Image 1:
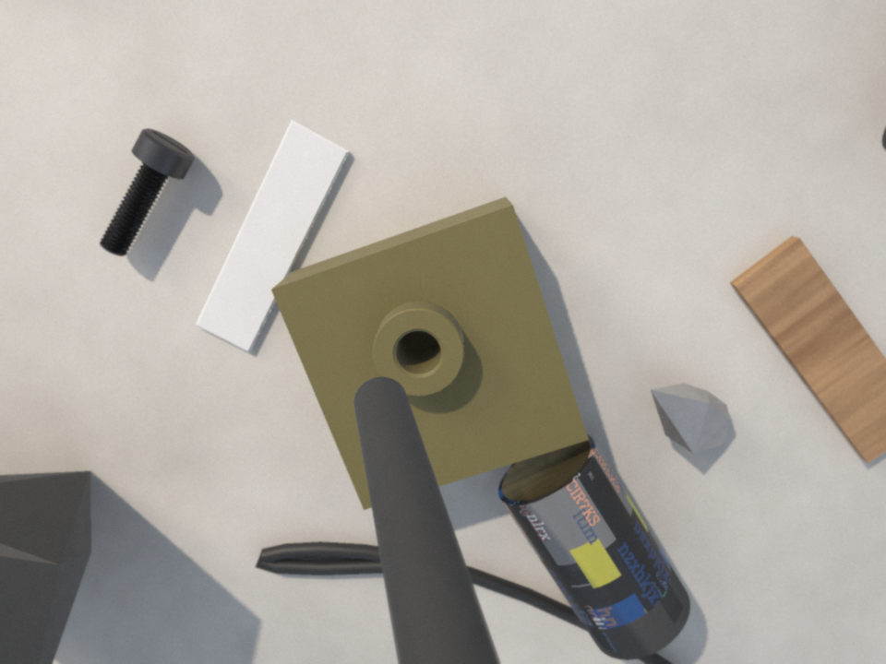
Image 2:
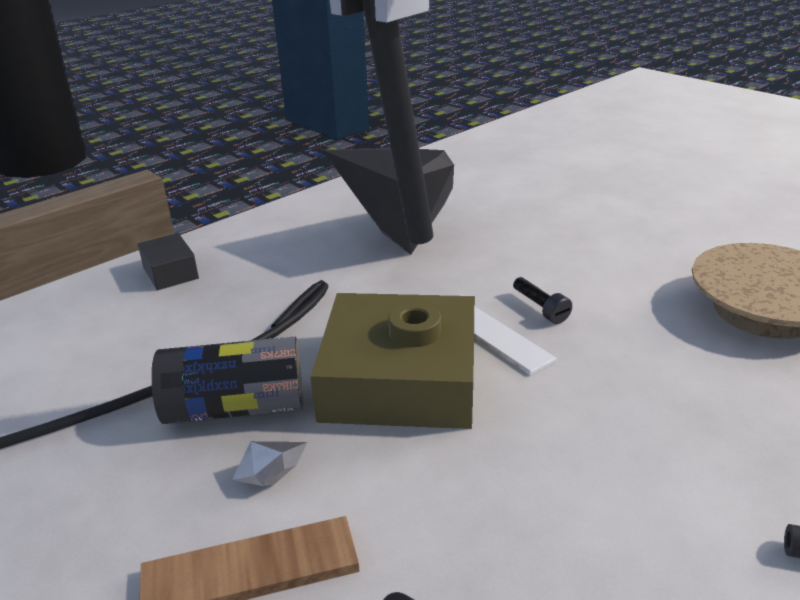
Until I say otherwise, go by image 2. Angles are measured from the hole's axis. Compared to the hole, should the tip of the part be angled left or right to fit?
Left.
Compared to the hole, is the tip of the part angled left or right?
Right.
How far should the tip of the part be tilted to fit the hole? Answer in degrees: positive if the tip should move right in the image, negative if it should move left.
-8°
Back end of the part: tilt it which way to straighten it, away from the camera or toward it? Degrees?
Away from the camera, 9°
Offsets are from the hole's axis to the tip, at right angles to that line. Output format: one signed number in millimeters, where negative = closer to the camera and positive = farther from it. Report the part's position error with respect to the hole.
5.1
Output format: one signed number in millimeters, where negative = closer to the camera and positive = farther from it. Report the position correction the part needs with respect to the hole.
-5.1
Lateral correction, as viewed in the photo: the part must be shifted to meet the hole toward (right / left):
Left
